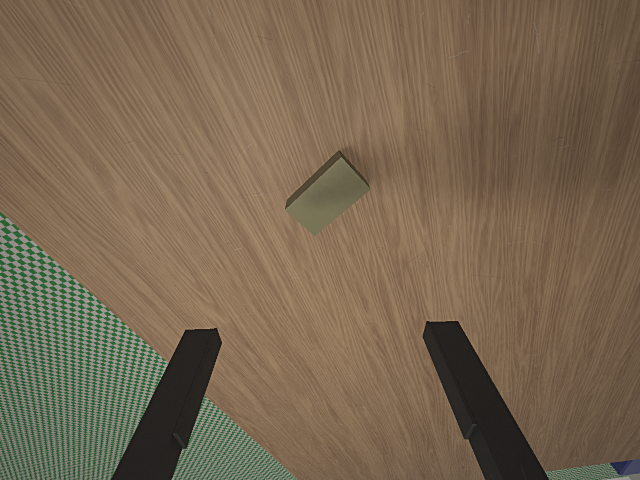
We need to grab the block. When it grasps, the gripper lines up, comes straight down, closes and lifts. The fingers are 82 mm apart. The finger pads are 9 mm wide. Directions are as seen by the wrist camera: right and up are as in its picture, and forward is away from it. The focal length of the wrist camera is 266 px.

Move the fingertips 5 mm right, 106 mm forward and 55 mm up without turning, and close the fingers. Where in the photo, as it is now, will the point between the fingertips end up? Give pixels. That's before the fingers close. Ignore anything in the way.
[327, 217]

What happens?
It slips out as the fingers close.

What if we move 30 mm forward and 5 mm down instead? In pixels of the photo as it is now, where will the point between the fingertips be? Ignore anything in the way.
[321, 321]

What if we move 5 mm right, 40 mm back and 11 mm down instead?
[341, 429]

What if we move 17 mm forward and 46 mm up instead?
[321, 220]

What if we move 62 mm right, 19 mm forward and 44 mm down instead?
[452, 410]

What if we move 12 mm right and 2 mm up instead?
[351, 326]

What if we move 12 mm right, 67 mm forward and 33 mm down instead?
[339, 346]

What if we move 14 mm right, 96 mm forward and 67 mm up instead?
[339, 200]

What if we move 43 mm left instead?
[215, 331]
